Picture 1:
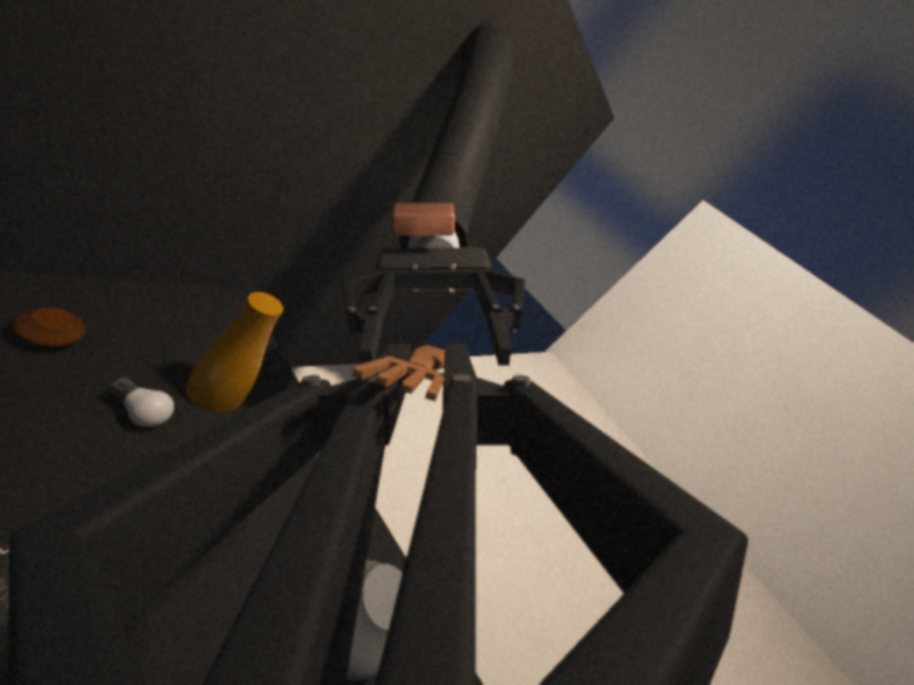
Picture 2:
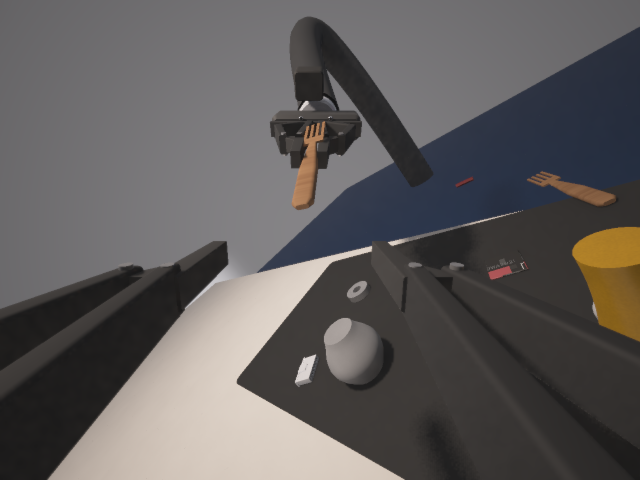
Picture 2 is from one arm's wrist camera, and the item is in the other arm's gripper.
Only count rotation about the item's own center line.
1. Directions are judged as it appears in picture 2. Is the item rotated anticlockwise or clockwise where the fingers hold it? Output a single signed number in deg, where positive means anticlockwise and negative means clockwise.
16.9
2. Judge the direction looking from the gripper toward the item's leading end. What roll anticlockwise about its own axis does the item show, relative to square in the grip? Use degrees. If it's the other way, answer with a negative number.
-16.9
